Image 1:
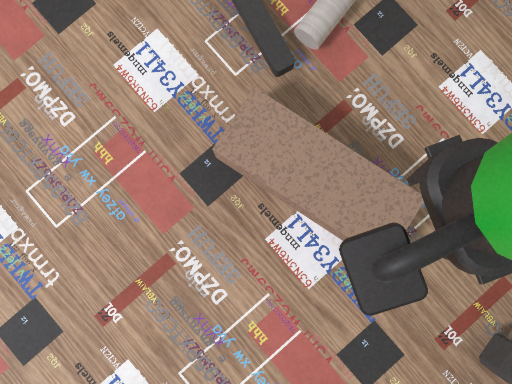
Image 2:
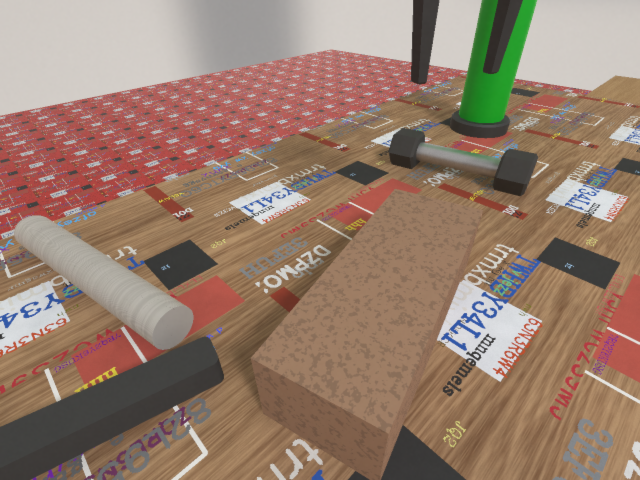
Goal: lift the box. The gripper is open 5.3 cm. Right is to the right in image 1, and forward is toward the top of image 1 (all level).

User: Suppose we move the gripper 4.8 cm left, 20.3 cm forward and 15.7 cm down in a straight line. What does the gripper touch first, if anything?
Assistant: The rod
